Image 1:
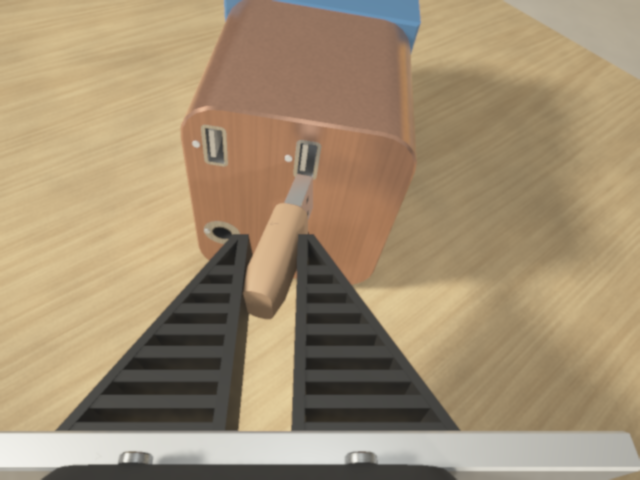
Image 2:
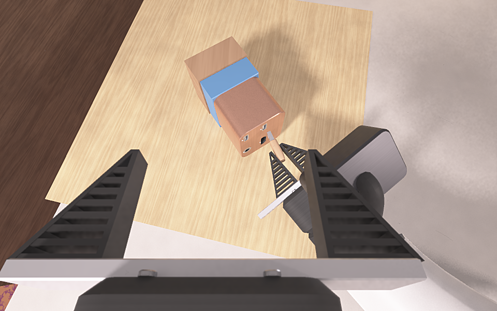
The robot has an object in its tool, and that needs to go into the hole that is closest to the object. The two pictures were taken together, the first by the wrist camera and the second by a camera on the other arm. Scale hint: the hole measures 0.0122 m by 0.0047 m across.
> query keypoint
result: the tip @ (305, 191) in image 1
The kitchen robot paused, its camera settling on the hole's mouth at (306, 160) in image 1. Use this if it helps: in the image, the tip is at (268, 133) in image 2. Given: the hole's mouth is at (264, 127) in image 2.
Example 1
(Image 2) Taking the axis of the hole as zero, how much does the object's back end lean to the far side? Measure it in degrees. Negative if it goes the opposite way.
-4
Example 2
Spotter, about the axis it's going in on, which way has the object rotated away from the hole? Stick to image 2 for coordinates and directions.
Counterclockwise
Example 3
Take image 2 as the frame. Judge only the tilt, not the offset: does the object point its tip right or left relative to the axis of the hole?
Right
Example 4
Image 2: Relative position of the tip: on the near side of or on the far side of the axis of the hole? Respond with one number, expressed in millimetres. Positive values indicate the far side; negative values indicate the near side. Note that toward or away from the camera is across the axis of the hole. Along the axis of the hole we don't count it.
+3.5
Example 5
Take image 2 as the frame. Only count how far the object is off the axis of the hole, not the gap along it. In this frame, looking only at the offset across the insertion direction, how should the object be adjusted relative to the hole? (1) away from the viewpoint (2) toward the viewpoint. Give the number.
2
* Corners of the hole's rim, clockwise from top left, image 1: (300, 142), (317, 145), (312, 177), (296, 175)
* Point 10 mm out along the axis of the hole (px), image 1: (302, 186)
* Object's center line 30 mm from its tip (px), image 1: (269, 278)
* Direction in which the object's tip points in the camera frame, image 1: [0.26, -0.75, 0.61]
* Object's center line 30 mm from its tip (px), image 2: (279, 155)
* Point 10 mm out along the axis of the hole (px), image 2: (269, 133)
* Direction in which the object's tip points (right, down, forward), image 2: [-0.38, -0.86, 0.33]
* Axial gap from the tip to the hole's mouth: 8.3 mm
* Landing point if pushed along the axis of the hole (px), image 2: (264, 128)
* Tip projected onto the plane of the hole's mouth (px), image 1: (308, 170)
